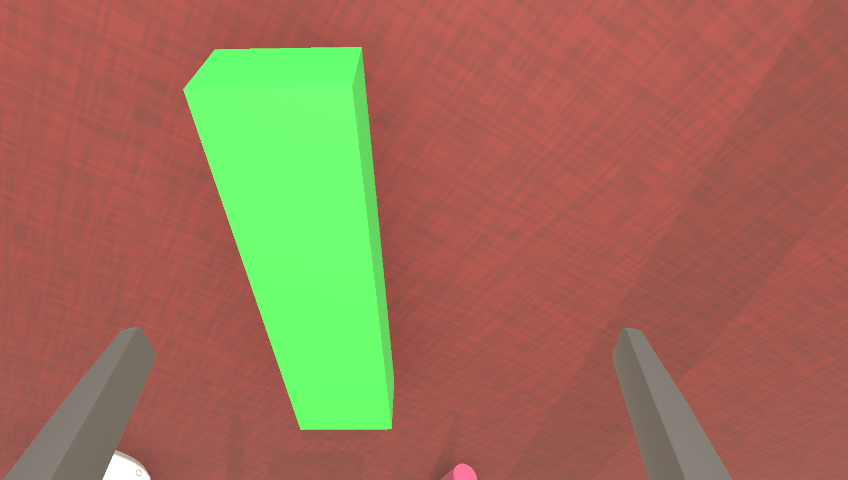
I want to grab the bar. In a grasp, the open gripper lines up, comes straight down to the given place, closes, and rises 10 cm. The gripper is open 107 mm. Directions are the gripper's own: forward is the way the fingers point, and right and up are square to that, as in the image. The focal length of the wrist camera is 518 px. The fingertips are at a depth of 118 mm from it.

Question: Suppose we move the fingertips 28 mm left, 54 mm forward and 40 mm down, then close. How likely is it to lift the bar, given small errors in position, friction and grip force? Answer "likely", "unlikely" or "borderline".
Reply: likely

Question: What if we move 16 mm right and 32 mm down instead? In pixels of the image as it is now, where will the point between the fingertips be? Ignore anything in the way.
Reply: (450, 415)

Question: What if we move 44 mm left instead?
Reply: (190, 340)
